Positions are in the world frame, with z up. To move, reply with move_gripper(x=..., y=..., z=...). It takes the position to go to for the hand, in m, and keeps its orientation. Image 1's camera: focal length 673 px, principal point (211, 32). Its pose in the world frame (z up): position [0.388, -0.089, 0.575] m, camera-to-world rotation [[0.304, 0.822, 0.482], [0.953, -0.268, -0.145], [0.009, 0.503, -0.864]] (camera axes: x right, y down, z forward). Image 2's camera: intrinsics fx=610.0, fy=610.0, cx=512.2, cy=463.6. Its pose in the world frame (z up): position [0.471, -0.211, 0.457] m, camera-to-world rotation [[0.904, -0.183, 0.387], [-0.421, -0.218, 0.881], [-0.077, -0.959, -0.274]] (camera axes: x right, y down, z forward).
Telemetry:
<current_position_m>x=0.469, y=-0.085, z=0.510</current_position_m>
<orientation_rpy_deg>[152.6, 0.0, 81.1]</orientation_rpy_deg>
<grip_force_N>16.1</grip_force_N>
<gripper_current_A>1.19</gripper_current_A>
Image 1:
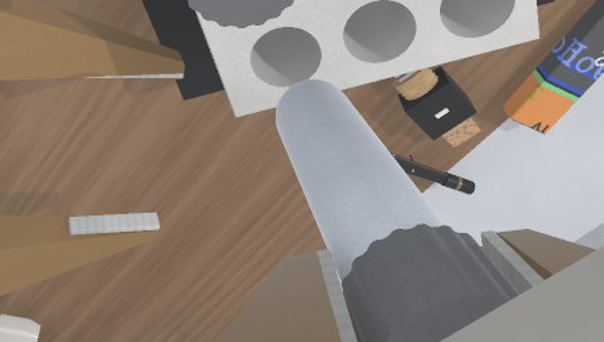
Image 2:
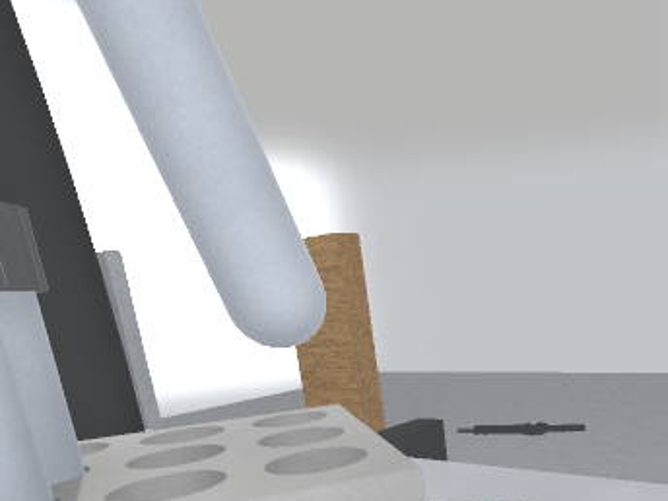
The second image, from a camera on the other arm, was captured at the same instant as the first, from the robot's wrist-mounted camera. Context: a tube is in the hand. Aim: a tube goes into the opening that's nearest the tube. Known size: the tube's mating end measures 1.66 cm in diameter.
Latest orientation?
[152.6, 0.0, 81.1]
